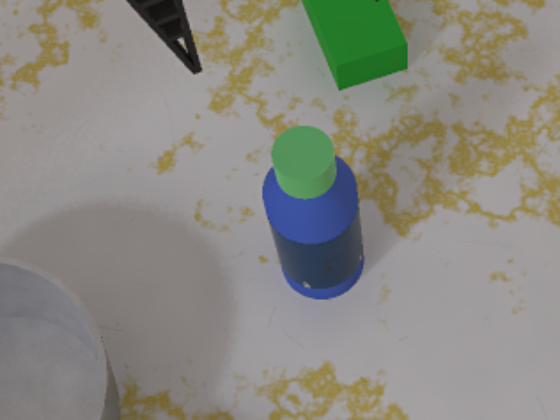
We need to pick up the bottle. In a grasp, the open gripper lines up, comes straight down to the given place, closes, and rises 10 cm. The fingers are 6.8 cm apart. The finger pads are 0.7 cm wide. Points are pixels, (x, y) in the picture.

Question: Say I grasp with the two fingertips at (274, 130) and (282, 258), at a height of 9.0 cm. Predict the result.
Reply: It slips out as the fingers close.
